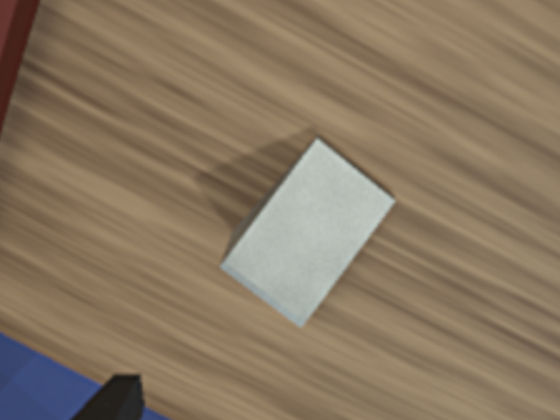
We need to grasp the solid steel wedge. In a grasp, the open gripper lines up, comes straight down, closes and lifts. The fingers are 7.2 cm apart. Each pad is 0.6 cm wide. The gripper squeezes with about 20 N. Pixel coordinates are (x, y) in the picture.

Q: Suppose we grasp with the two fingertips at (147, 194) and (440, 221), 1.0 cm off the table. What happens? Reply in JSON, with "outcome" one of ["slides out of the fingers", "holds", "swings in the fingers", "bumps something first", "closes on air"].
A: {"outcome": "slides out of the fingers"}
